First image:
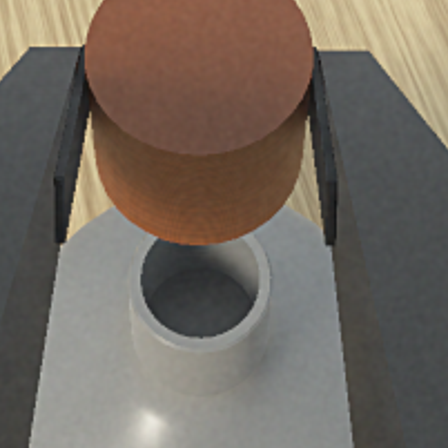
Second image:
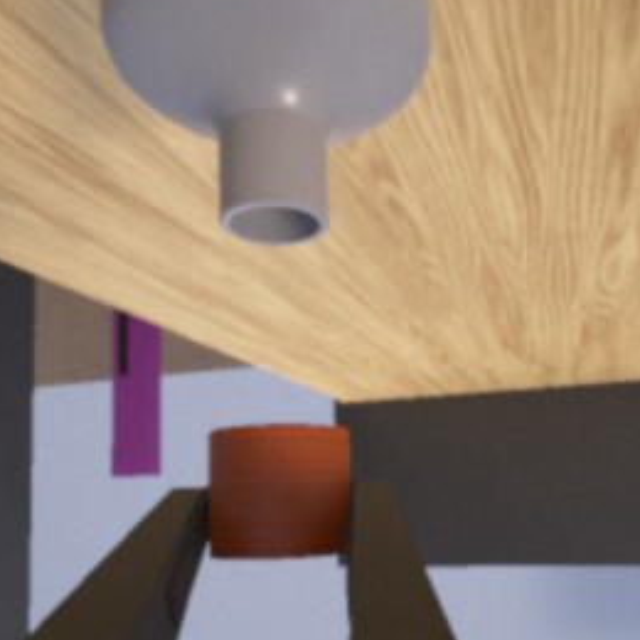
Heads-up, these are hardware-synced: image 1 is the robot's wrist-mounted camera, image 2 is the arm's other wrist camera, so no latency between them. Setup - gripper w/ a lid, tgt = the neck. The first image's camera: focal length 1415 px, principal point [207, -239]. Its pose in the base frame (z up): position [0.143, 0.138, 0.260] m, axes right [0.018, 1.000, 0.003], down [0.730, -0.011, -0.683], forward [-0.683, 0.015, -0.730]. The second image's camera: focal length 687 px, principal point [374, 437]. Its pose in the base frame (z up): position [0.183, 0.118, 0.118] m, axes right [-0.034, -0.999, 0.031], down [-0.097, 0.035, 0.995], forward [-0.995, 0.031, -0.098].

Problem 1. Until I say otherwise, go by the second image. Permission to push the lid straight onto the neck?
Yes. It's lined up and straight, so guide it straight on.
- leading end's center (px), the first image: [199, 146]
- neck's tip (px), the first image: [200, 277]
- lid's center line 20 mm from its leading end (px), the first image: [198, 57]
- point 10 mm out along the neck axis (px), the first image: [200, 246]
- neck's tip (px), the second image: [275, 225]
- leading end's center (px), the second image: [279, 431]
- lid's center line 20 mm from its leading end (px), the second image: [281, 544]
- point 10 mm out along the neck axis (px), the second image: [275, 278]
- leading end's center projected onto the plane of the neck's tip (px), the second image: [275, 225]
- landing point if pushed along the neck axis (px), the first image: [199, 279]
